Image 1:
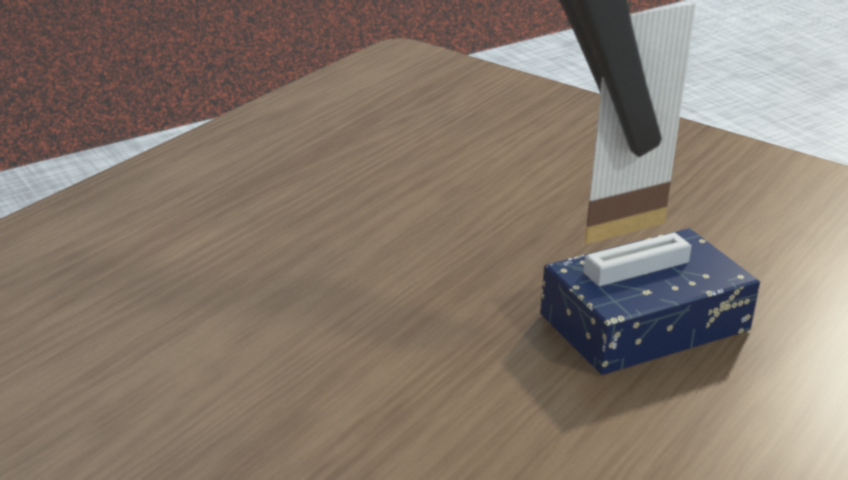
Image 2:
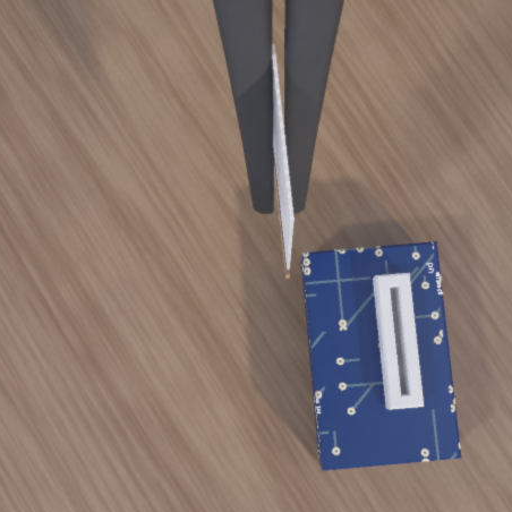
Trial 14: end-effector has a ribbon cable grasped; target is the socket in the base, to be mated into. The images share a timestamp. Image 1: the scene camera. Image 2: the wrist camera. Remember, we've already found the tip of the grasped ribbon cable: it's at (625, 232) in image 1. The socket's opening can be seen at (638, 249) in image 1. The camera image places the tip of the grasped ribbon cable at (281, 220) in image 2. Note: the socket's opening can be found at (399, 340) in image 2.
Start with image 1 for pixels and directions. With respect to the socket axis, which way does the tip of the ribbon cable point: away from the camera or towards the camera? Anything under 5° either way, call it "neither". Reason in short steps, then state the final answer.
Tip at (625, 232)
30 mm back along its center line: (641, 99)
If it were straight, that would be at (641, 99)
The difference has a component of 0.0 px away from the camera
At about 2.08 px/mm, that's 0.0 / 2.08 = 0.0 mm
Its tail end leans asin(0.0 / 30) = 0° that way
Answer: neither
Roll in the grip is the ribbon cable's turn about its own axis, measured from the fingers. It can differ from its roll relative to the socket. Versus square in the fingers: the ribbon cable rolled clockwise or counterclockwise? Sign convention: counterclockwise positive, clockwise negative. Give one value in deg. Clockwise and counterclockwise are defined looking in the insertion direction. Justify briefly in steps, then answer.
Across its tip, its midline runs from (586, 243) to (663, 222)
Square in the fingers, that would run from (583, 241) to (665, 225)
So it's rolled about 6° counterclockwise
Answer: 6
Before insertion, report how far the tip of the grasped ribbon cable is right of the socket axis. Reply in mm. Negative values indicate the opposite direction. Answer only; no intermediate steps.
-3.4
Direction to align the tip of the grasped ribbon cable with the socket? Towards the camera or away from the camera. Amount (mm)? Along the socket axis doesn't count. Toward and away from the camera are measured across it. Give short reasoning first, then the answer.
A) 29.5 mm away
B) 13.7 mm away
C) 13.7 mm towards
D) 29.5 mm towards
Tip at (625, 232), socket at (638, 249)
Gap along the axis ≈ 20.9 mm
Pushed straight in, it lands at (614, 316)
Its miss has a component of 69.4 px towards the camera
Scale that way ≈ 2.35 px/mm
Offset = 69.4 / 2.35 = 29.5 mm
Answer: A
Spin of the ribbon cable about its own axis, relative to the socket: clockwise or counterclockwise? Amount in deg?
counterclockwise, 1°
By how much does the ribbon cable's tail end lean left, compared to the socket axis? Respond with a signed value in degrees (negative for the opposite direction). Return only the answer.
0
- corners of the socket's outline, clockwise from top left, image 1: (600, 257), (672, 238), (676, 241), (604, 260)
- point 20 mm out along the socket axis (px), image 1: (648, 174)
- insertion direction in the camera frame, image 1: [-0.02, 0.85, 0.52]
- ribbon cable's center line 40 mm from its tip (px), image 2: (282, 151)
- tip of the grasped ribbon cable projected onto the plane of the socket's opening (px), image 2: (281, 242)
